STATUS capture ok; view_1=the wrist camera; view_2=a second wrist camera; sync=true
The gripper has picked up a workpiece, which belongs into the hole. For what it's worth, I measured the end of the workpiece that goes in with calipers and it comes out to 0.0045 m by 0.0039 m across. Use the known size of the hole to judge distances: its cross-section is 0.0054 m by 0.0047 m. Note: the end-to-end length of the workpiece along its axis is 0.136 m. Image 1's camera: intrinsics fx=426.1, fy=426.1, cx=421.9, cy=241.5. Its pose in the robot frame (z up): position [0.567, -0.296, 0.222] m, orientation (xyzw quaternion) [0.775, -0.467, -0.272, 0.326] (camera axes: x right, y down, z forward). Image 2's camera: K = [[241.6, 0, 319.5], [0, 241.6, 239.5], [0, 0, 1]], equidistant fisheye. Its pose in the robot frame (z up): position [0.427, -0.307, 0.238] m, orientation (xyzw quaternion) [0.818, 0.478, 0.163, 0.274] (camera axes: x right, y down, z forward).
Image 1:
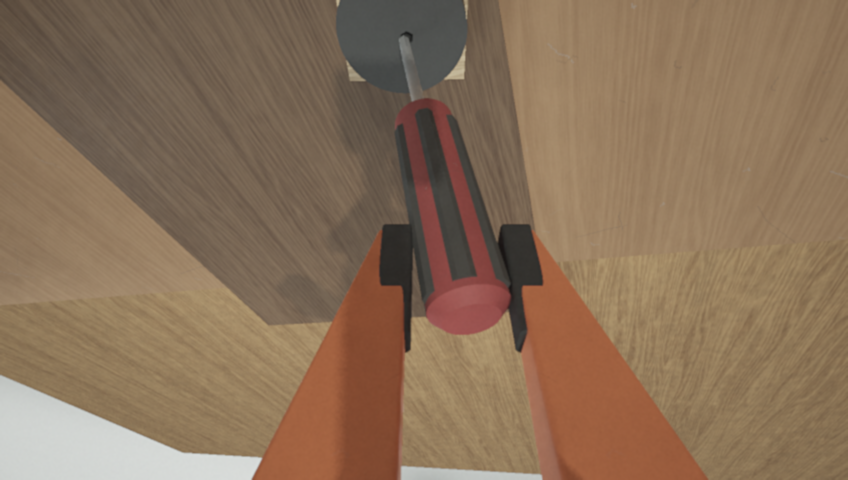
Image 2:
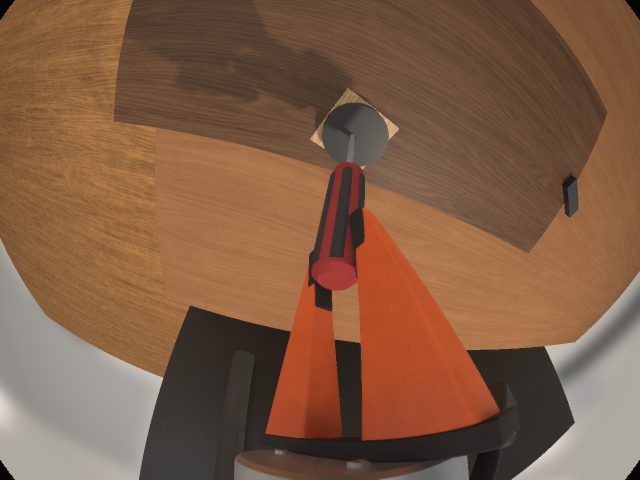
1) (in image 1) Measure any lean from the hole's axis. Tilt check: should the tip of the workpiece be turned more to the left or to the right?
right
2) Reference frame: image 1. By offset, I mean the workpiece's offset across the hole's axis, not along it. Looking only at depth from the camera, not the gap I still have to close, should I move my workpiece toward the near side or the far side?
Toward the near side.
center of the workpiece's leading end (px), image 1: (403, 40)
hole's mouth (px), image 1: (406, 38)
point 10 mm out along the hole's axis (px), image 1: (406, 49)
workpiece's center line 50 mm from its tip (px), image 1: (419, 106)
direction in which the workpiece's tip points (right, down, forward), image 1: [-0.14, -0.76, 0.63]
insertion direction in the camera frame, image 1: [0.01, -0.76, 0.65]
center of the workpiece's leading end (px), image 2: (352, 136)
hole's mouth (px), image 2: (352, 137)
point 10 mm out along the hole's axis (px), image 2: (353, 141)
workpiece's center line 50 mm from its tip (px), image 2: (349, 166)
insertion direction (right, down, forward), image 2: [0.05, -0.67, 0.74]
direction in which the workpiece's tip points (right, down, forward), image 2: [0.15, -0.75, 0.65]
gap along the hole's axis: 0 mm
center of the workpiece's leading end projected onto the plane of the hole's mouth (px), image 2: (352, 136)
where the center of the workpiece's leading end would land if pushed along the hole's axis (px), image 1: (403, 40)
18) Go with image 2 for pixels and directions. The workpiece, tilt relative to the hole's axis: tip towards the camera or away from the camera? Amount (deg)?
towards, 5°
